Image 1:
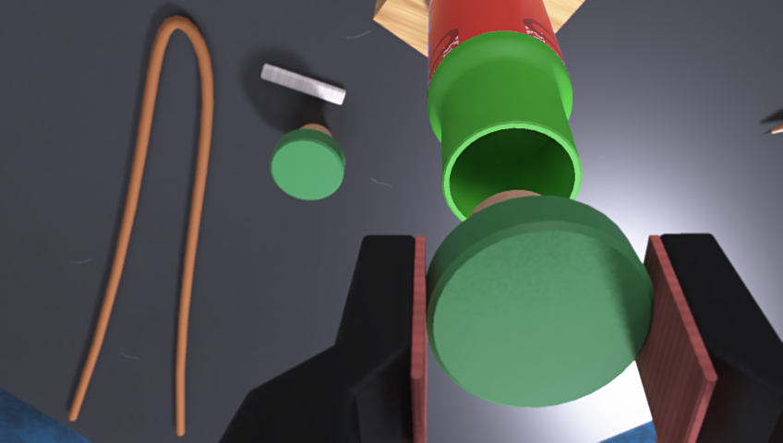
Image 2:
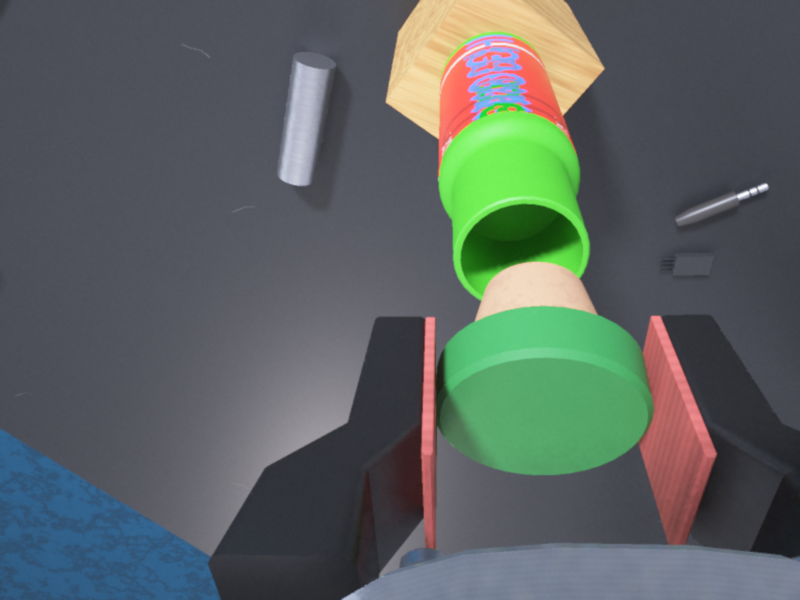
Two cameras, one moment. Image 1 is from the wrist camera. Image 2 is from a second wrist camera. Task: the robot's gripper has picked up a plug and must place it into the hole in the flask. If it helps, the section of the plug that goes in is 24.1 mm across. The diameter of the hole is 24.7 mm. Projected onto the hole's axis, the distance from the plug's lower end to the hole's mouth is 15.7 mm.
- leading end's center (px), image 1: x=513, y=236

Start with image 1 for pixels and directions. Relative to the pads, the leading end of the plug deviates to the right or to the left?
left
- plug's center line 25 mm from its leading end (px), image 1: x=538, y=317
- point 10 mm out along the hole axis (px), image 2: x=525, y=285
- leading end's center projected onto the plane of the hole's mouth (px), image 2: x=525, y=252

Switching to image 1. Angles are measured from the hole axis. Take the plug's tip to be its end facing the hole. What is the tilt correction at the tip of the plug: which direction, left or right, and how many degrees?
Right, 4°

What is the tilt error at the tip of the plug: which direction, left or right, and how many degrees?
Left, 4°
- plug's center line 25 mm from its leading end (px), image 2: x=540, y=411
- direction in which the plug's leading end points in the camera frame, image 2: [0.09, -0.72, 0.69]
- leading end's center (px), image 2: x=534, y=299
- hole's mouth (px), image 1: x=511, y=182
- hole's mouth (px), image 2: x=521, y=257

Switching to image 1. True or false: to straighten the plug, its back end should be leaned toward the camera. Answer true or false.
false

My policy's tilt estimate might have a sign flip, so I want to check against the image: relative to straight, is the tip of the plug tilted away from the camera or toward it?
The tip is tilted away from the camera.

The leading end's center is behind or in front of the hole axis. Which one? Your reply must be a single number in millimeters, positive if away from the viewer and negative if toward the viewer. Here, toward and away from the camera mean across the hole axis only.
+1
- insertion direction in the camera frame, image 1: [0.05, -0.60, 0.80]
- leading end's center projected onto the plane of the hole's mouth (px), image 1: x=506, y=187
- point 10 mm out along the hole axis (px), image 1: x=516, y=212

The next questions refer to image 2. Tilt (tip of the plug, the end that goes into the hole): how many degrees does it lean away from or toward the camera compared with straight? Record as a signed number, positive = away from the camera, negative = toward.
-8°

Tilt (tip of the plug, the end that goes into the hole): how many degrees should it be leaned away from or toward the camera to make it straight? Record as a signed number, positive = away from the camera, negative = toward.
8°
